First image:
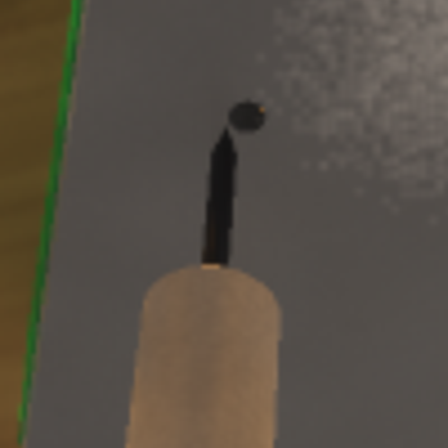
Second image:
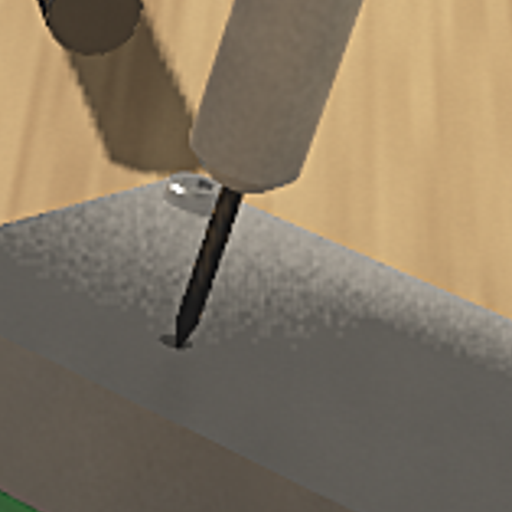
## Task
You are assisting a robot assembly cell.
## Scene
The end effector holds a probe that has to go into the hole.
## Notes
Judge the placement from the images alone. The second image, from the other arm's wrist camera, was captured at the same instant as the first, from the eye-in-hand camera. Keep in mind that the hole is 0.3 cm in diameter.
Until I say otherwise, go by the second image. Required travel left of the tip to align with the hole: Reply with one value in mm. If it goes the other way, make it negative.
0

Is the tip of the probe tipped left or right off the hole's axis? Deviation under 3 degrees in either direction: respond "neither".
left

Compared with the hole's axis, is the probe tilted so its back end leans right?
yes

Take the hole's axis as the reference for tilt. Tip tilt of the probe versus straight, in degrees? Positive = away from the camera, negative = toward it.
+7°

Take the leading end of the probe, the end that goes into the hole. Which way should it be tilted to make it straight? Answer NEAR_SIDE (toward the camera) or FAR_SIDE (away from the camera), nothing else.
NEAR_SIDE

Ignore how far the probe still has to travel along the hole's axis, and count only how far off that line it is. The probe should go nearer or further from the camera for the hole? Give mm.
Further, 2 mm.

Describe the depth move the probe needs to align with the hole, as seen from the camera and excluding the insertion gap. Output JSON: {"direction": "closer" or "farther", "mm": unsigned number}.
{"direction": "farther", "mm": 2}
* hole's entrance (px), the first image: (247, 117)
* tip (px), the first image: (226, 129)
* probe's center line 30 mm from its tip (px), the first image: (202, 425)
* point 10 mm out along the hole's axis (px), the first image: (251, 191)
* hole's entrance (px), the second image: (175, 341)
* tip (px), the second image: (177, 348)
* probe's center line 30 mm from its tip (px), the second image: (282, 46)
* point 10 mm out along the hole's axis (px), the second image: (198, 238)
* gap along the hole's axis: 0 mm
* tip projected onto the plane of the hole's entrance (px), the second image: (177, 350)
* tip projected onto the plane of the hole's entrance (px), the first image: (226, 128)
